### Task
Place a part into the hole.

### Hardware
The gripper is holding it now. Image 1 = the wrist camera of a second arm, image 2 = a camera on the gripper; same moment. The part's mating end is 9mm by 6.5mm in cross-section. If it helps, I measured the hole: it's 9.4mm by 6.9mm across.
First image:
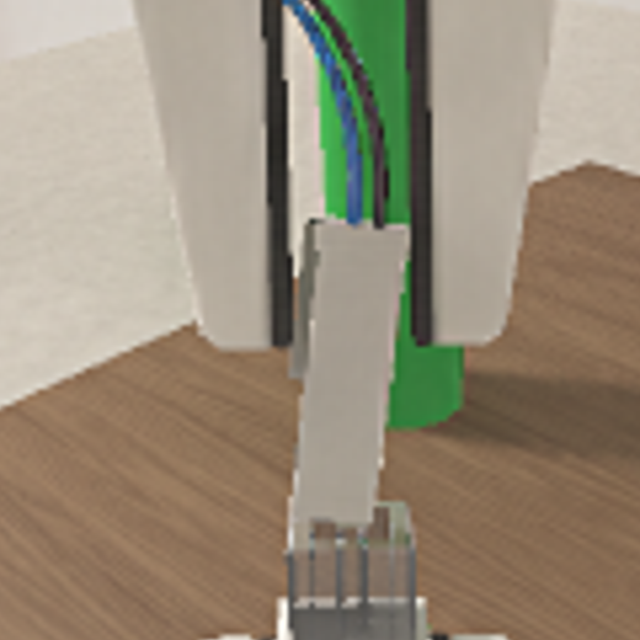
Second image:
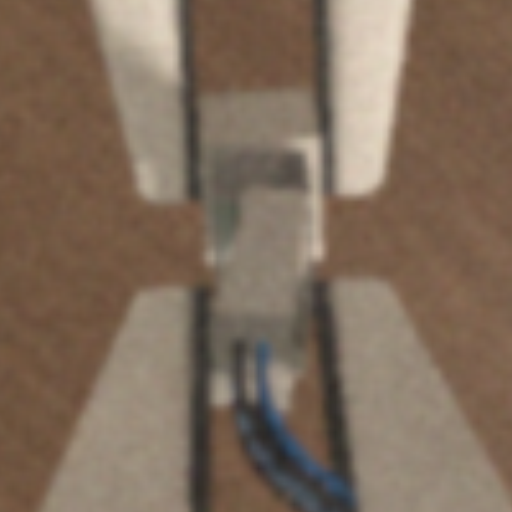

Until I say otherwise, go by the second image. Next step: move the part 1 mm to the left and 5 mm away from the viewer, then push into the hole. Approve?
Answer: Not yet. Tilt the part's rear end 8° to the right, pivoting on its leading end. Turn it 4° anticlockwise, as seen from its rear end. Then make that move, and slide it straight in.
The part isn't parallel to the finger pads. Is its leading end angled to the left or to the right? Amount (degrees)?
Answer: 8° right
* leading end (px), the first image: (334,507)
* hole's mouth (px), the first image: (350,523)
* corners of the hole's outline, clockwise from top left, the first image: (312,507), (388,506), (392,540), (309,542)
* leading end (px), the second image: (276,225)
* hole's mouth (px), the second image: (264,250)
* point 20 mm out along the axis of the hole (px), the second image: (270,363)
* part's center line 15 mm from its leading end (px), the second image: (260,308)
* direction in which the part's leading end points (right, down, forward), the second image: [0.11, -0.50, 0.86]
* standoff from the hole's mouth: 3 mm
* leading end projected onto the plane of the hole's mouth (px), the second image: (275,210)
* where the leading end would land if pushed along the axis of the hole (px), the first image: (335,542)
